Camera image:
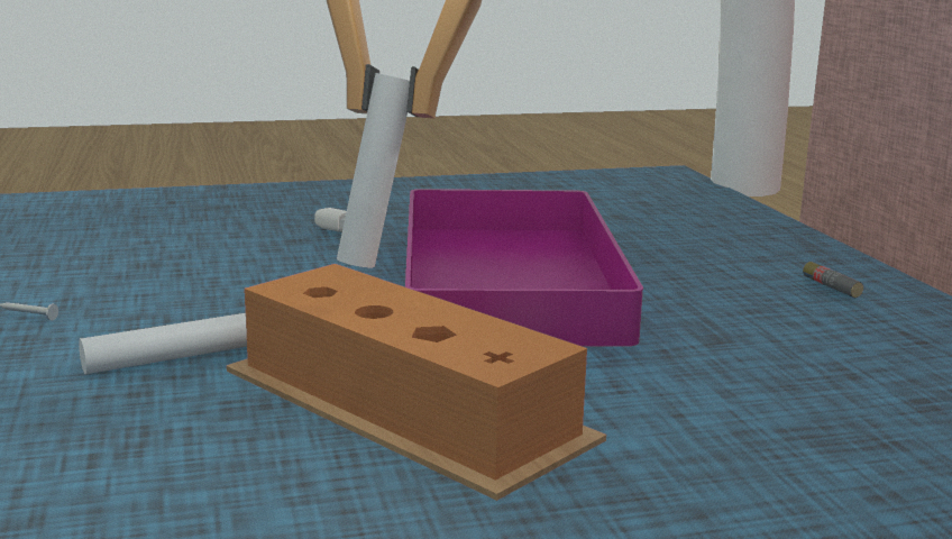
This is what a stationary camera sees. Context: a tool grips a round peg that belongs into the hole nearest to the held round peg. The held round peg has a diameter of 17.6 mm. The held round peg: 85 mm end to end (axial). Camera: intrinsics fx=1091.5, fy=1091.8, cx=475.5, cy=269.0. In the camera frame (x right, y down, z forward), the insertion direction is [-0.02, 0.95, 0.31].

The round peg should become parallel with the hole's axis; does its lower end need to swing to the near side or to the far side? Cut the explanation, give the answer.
Far side

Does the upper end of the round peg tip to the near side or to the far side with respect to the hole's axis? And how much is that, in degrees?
9° to the far side

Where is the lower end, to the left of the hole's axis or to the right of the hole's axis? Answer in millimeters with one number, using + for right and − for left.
-8

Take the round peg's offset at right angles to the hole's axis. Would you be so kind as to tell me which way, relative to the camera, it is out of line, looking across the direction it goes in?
Away from the camera

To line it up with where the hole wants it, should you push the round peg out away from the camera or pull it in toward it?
Pull in
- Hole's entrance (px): [374, 311]
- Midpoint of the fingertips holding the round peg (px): [390, 113]
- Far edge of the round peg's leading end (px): [355, 259]
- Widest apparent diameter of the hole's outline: 39 px
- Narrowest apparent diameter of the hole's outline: 13 px
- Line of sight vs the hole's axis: 70°
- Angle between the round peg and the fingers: 11°
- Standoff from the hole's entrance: 23 mm
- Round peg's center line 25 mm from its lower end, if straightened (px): [354, 209]
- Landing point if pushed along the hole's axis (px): [356, 309]
